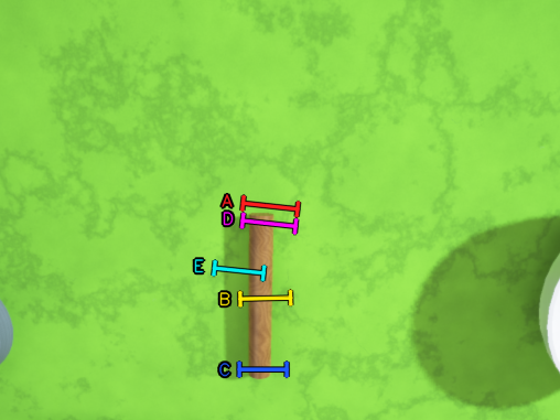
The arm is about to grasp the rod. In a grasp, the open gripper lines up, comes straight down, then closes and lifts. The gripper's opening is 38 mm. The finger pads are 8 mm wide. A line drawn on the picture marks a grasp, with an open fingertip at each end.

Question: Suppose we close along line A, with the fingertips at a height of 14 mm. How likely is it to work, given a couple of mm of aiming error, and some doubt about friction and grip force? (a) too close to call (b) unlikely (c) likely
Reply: b
